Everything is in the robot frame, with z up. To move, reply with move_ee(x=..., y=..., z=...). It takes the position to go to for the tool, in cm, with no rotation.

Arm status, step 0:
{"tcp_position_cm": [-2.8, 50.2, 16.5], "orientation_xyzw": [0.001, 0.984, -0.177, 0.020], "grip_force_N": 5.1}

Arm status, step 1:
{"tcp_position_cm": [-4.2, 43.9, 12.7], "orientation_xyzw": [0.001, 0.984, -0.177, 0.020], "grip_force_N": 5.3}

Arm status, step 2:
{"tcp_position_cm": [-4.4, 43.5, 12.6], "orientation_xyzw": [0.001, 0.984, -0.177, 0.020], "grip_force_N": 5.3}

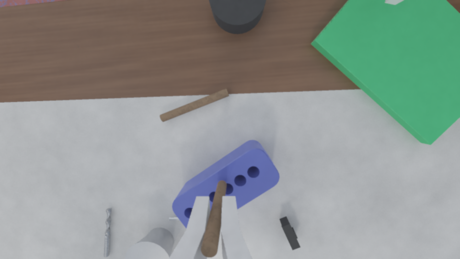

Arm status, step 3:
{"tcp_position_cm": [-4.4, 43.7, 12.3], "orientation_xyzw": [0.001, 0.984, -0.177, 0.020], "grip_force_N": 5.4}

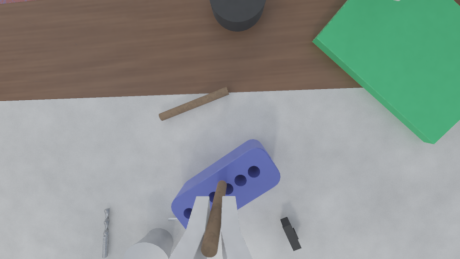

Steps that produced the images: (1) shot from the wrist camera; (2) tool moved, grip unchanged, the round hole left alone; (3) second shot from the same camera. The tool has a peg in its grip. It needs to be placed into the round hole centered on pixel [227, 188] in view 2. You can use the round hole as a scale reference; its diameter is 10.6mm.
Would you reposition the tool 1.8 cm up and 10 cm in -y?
move_ee(x=-4.4, y=33.7, z=14.1)

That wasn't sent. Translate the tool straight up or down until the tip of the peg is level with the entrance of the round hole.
move_ee(x=-4.4, y=43.7, z=12.3)
